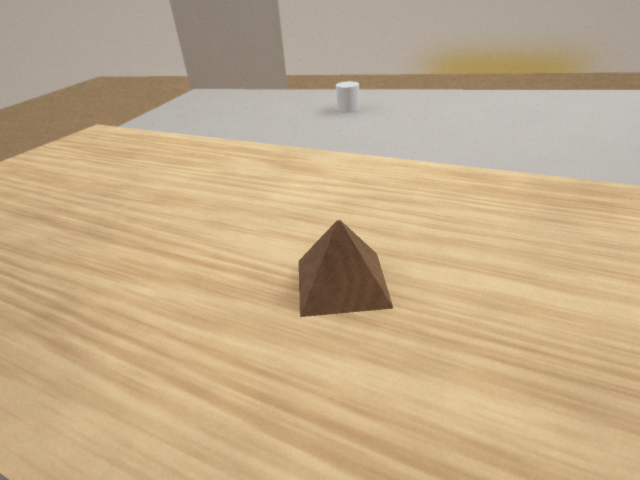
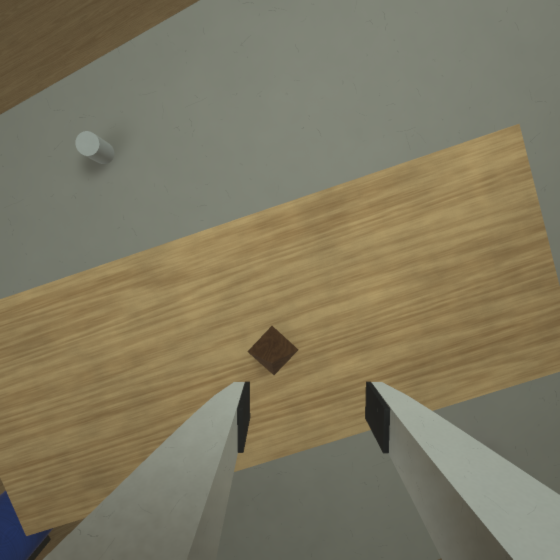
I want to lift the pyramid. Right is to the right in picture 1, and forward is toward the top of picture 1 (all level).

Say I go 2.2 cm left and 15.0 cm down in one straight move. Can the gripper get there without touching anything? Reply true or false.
true
